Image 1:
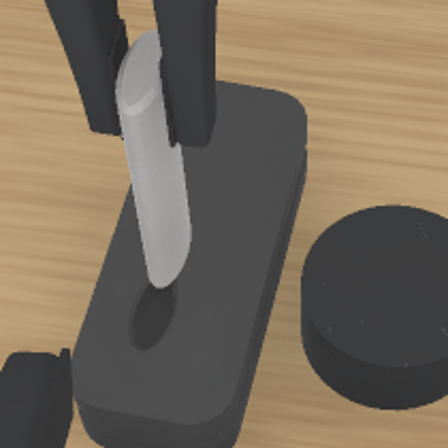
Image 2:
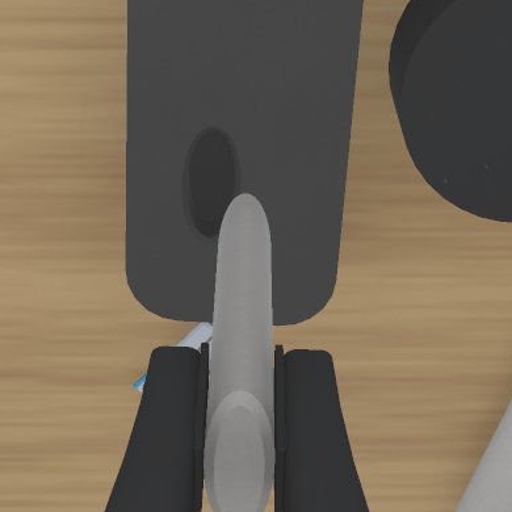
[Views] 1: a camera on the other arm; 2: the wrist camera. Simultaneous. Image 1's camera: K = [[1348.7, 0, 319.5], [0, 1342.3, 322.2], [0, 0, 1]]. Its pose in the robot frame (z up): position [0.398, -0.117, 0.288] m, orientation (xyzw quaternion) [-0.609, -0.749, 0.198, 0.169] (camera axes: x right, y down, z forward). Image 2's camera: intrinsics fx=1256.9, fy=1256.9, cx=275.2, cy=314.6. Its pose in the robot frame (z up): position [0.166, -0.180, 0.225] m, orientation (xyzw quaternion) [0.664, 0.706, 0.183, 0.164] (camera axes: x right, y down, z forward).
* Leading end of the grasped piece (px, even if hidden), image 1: (169, 251)
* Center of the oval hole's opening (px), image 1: (153, 309)
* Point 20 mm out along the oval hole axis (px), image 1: (144, 262)
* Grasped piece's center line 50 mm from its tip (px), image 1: (146, 100)
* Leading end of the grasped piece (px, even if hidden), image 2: (244, 249)
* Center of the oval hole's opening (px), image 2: (211, 186)
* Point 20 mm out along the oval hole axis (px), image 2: (207, 235)
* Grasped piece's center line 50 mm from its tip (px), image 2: (240, 427)
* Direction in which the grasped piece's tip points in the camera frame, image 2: [-0.01, -0.48, 0.88]
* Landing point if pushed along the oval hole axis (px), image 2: (246, 186)
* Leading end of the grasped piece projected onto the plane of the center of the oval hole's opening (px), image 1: (179, 312)

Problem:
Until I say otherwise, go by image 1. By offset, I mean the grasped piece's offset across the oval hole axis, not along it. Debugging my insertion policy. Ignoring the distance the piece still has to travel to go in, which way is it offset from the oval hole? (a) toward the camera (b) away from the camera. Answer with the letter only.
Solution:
a

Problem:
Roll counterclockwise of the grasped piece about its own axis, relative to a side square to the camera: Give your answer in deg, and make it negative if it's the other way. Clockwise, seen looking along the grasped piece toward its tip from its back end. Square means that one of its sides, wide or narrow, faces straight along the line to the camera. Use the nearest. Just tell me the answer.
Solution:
-20

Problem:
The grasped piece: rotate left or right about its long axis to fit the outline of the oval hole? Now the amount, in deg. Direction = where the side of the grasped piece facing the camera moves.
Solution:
Left, 2 degrees

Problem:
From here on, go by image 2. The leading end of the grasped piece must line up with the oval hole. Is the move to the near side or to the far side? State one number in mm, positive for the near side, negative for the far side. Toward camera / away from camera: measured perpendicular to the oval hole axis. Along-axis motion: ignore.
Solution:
0
